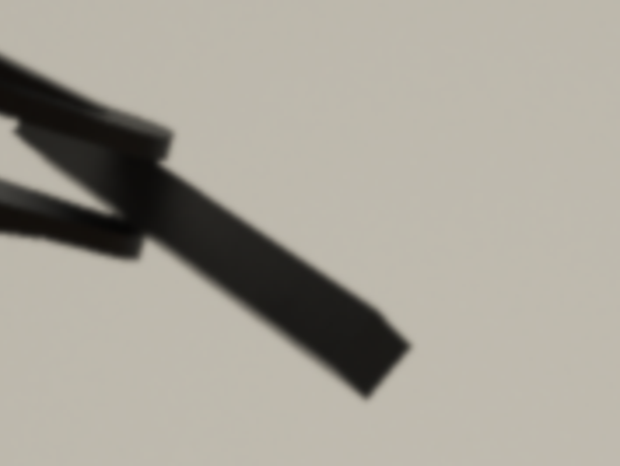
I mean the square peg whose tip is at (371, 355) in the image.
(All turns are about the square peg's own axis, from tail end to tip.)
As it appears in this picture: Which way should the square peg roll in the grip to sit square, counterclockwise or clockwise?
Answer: Counterclockwise
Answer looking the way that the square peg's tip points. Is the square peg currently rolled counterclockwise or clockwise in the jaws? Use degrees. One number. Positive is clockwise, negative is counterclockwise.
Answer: -29
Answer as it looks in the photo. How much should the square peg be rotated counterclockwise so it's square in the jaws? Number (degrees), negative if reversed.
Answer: 29
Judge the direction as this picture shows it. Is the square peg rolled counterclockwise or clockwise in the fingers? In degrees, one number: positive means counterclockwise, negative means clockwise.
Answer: -29
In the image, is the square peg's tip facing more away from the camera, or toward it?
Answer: Toward
